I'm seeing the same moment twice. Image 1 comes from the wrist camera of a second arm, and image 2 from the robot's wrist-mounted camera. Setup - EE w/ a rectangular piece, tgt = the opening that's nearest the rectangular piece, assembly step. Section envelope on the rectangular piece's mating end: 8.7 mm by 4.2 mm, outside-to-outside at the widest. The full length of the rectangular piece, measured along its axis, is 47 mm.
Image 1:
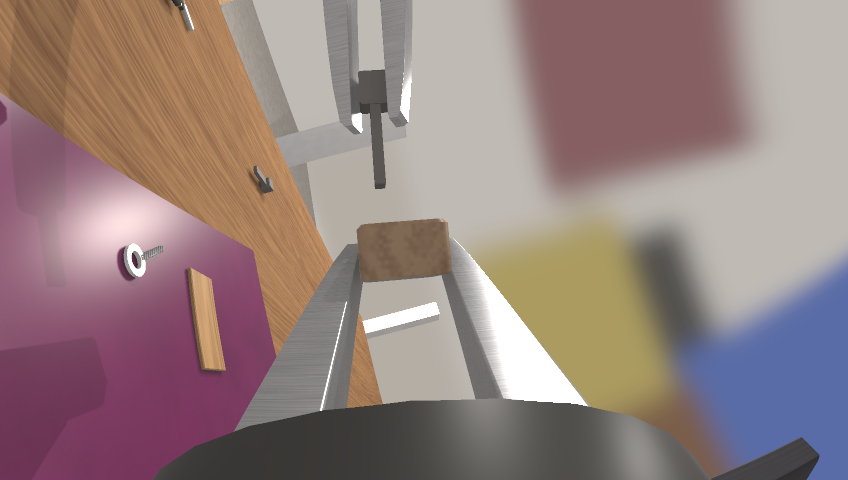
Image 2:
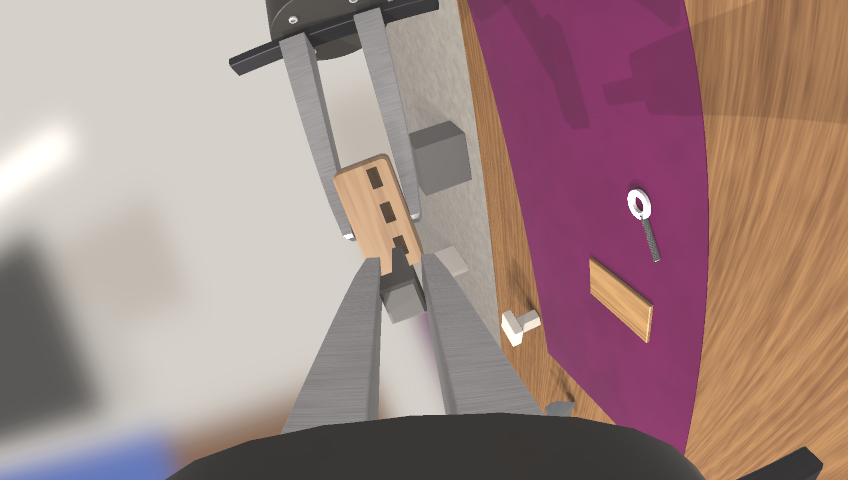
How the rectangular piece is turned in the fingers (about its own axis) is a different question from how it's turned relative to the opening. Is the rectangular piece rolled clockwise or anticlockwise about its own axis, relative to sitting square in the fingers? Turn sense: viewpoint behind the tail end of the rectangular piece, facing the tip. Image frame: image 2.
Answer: anticlockwise

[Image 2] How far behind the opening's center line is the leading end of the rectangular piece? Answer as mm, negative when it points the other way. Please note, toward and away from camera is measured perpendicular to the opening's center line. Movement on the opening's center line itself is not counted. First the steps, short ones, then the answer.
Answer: Image 2: tip at [400, 255], opening at [400, 245]
Image 1: tip at [380, 186], opening at [384, 238]
Let g be the gap along the axis, d the offset away from image 2's camera, and s the offset to the right in image 2
s ≈ -0.5 mm
In image 2 it looks 4.2 mm out along the axis: 0.29 g + 0.96 d = 4.2
In image 1 it looks 19.8 mm out along the axis: 0.99 g - 0.11 d - 0.03 s = 19.8
Solving: g = 19.8 mm, d = -1.6 mm
Answer: -1.6

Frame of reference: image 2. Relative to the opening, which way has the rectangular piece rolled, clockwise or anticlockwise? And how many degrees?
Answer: 1° anticlockwise

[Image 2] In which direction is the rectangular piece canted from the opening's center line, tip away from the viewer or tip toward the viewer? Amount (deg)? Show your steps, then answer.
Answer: Tip at [400, 255]
30 mm back along its center line: [402, 282]
If it were straight, that would be at [402, 282]
The difference has a component of 0.0 px toward the viewer
At about 2.67 px/mm, that's 0.0 / 2.67 = 0.0 mm
Its tail end leans asin(0.0 / 30) = 0° that way
Answer: 0°

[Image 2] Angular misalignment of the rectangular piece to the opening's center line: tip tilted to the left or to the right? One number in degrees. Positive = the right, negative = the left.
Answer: 0
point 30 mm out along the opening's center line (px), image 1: [378, 162]
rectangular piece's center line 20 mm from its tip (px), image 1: [376, 137]
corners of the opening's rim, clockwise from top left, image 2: [392, 238], [402, 234], [409, 253], [399, 256]
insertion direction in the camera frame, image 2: [-0.07, -0.27, 0.96]
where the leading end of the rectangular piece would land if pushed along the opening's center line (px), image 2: [399, 242]
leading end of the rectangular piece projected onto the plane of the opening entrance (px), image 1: [384, 237]
